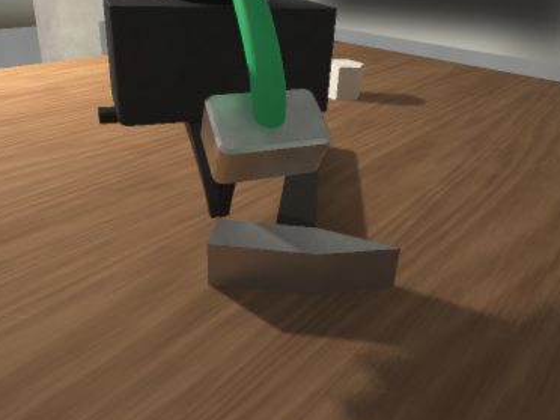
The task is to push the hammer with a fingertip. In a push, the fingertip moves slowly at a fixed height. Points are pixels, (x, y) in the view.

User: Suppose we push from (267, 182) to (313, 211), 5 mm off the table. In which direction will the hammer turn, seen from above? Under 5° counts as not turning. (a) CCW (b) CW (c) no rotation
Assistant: b
